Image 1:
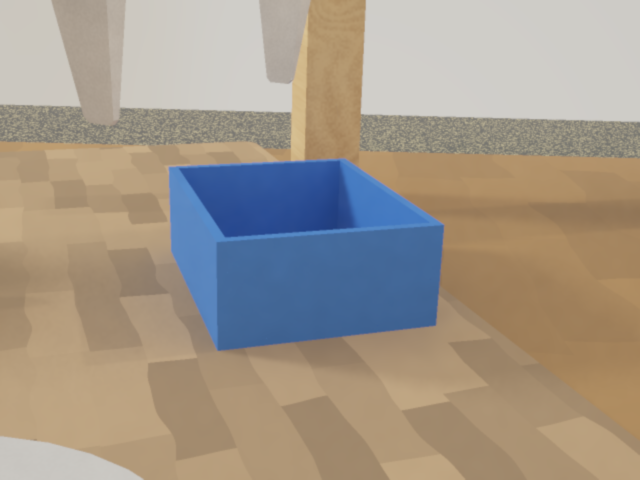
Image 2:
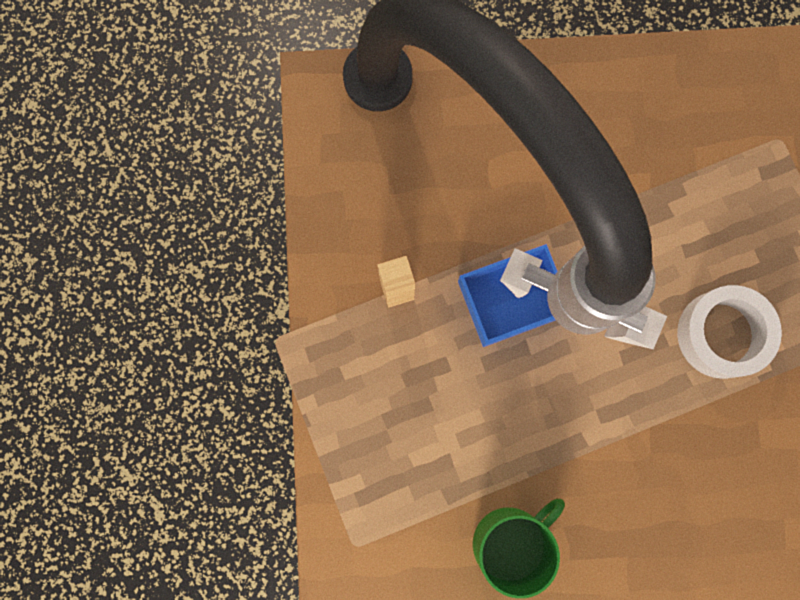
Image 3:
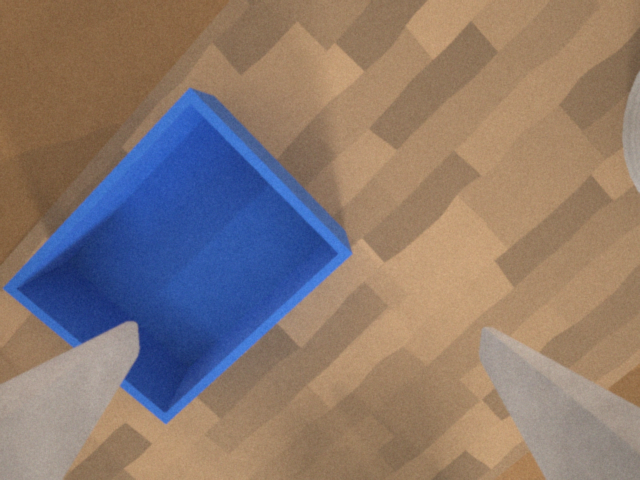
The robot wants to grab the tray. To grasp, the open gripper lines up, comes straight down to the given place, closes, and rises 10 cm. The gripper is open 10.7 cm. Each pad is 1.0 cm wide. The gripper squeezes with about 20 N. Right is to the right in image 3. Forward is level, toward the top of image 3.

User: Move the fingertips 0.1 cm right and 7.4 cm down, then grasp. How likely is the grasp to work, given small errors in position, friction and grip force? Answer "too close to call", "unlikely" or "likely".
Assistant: likely

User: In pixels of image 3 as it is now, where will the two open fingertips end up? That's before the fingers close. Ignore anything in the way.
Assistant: [199, 266] and [426, 270]

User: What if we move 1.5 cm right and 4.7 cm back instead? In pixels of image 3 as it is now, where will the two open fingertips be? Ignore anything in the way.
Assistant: [196, 465] and [512, 468]

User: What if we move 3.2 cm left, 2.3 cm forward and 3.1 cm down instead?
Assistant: [77, 240] and [369, 246]
